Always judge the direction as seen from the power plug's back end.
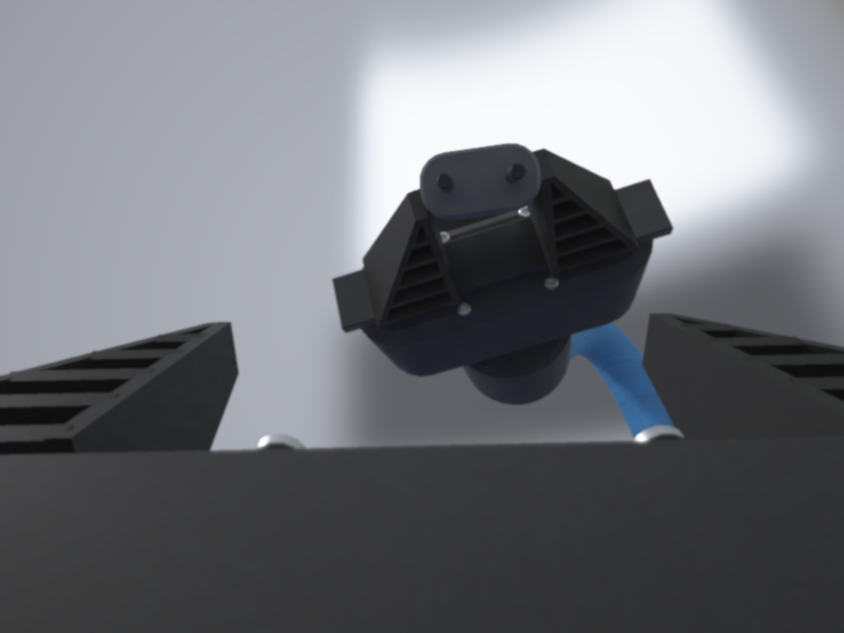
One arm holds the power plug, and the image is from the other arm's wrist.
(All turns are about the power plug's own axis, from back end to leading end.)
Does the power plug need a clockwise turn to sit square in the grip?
Yes
